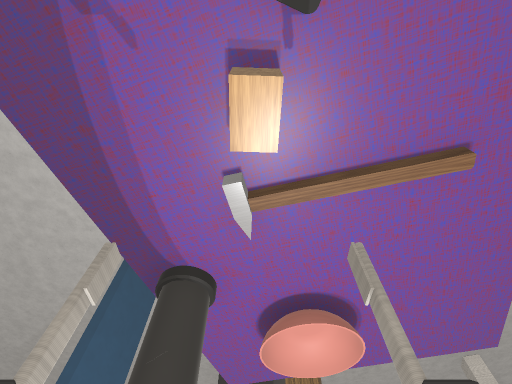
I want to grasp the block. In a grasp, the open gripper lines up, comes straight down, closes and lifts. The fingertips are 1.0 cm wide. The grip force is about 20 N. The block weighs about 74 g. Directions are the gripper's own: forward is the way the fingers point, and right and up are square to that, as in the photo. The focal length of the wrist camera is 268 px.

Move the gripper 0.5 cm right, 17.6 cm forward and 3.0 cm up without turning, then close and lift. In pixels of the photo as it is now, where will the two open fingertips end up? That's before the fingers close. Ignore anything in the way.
(195, 92) and (305, 92)

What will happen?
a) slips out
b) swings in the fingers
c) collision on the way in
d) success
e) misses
d
